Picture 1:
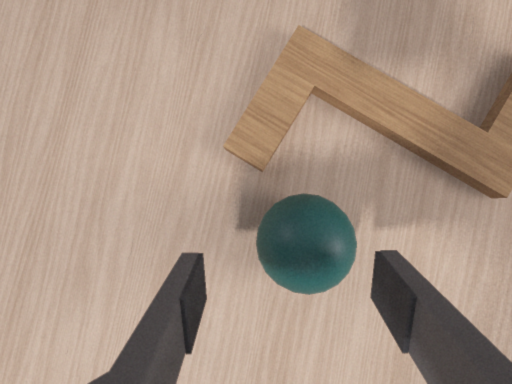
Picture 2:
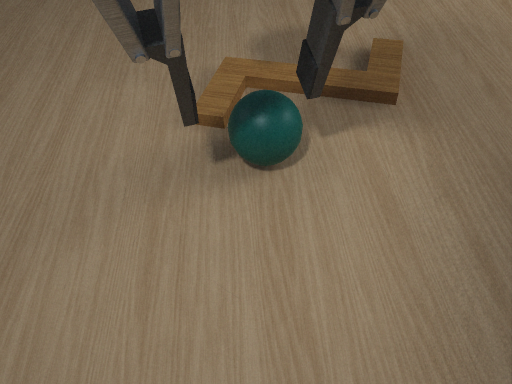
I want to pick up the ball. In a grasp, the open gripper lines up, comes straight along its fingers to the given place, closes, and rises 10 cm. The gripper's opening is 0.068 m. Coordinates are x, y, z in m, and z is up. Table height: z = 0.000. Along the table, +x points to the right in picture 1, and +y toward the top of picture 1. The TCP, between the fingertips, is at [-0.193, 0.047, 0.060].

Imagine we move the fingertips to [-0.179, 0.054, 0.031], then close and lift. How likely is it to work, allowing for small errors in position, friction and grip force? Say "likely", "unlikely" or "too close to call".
likely
